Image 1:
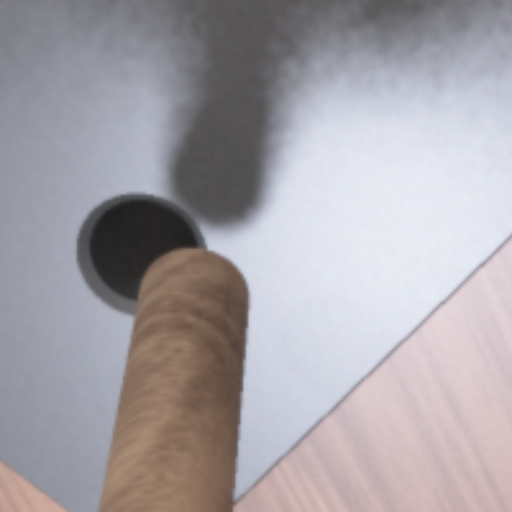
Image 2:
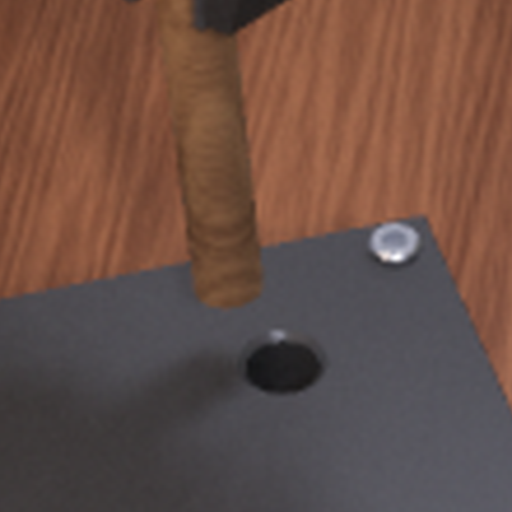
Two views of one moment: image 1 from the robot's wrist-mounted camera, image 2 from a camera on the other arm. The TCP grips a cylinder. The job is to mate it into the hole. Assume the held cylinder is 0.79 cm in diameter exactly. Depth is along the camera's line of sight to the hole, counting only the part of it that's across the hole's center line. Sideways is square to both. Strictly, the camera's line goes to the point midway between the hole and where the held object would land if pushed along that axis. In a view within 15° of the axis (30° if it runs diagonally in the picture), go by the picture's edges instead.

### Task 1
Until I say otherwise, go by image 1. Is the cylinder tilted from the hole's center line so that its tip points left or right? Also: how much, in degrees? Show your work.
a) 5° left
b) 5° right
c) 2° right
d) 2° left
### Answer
Tip at (194, 298)
20 mm back along its center line: (174, 447)
If it were straight, that would be at (147, 438)
The difference has a component of 29.1 px right
At about 16.0 px/mm, that's 29.1 / 16.0 = 1.8 mm
Its back end leans asin(1.8 / 20) = 5° that way, so its tip points left
Final answer: a
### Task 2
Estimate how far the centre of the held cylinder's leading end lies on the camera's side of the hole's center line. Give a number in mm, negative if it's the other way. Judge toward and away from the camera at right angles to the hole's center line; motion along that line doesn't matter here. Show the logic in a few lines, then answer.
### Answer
Image 1: tip at (194, 298), hole at (142, 256)
Image 2: tip at (228, 285), hole at (282, 362)
Let g be the gap along the axis, d the offset away from image 1's camera, and s the offset to the right in image 1
s ≈ 4.7 mm
In image 1 it looks 1.2 mm out along the axis: 0.45 g + 0.89 d - 0.03 s = 1.2
In image 2 it looks 8.8 mm out along the axis: 0.7 g + 0.39 d + 0.6 s = 8.8
Solving: g = 10.7 mm, d = -3.9 mm
Final answer: 3.9
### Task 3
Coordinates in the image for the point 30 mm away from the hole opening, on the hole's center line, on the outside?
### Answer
(61, 453)
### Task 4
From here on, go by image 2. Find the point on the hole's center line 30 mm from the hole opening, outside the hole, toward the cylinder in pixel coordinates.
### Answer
(275, 166)
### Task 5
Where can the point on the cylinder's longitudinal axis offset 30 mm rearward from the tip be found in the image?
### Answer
(202, 67)
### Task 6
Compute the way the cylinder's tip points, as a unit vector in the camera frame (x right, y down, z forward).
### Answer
[0.05, 0.70, 0.71]
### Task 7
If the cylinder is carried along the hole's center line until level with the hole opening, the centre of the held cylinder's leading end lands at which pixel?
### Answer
(232, 352)
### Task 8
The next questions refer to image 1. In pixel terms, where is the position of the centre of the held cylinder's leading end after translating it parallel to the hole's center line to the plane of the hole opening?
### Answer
(215, 237)
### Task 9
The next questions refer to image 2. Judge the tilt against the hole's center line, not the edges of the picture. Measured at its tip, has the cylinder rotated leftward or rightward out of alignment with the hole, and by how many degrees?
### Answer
Rightward, 3°
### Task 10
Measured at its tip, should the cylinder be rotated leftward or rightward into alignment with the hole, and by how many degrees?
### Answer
Leftward, 3°
